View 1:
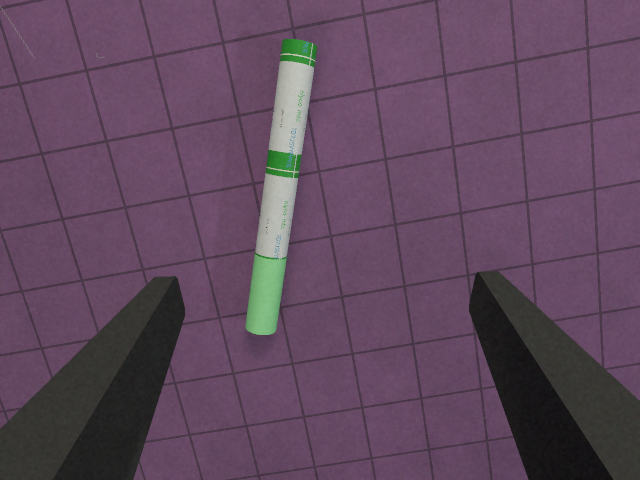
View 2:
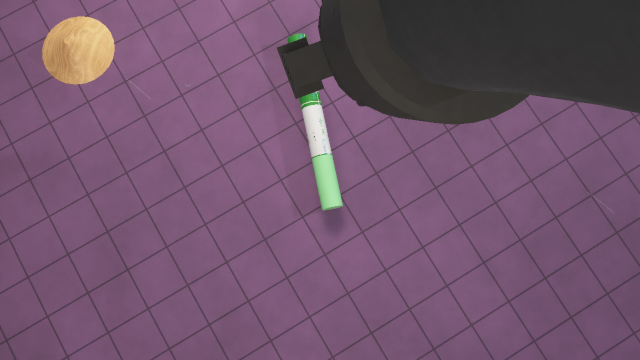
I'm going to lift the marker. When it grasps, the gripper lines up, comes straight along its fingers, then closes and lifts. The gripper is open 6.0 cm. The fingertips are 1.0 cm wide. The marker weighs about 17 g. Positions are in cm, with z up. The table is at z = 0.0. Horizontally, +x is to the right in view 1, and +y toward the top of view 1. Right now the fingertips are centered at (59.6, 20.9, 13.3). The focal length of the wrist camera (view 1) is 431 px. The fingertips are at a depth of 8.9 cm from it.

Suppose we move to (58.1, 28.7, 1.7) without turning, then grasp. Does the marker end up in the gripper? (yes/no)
no

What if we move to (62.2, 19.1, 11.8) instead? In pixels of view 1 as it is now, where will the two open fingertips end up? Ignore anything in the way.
(307, 339) and (547, 336)

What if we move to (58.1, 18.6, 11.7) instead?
(150, 355) and (384, 352)

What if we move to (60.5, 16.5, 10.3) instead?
(253, 399) and (456, 397)

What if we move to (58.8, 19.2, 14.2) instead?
(131, 388) and (439, 384)
